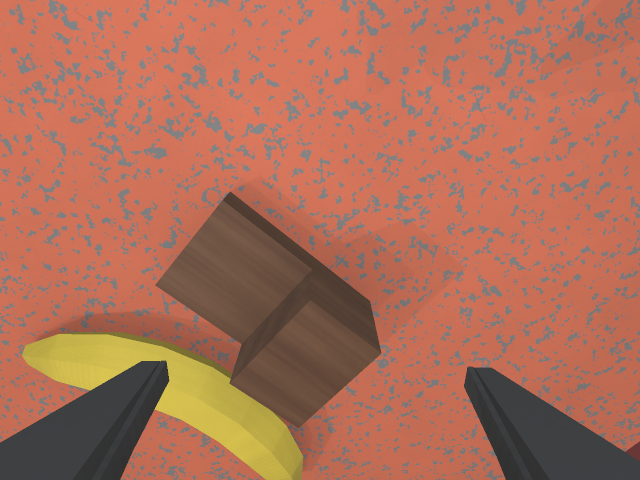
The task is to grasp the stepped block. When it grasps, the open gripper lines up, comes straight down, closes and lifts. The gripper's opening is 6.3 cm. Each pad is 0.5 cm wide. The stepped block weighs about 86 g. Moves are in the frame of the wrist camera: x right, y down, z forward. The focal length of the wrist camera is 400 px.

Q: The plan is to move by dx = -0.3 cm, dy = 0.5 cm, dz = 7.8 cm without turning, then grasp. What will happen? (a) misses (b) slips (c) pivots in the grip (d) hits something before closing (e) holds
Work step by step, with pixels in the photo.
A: Open fingertips: [233, 320] and [388, 324]
Their height above the table: 4.6 cm
Way in: clear.
Between the pads: nothing. They close 0.2 cm short of it.
Answer: a

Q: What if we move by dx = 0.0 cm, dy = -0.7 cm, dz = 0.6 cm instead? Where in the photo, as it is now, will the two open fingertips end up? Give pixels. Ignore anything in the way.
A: [178, 330] and [455, 336]

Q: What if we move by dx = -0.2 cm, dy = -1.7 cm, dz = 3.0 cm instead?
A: [199, 276] and [419, 280]

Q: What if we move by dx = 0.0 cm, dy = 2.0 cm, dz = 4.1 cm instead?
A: [217, 392] and [417, 396]

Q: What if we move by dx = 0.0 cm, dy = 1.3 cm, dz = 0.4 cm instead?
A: [174, 422] and [459, 428]

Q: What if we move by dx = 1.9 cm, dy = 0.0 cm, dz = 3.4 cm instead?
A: [274, 332] and [486, 337]

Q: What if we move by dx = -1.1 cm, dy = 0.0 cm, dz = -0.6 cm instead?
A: [98, 380] and [418, 387]
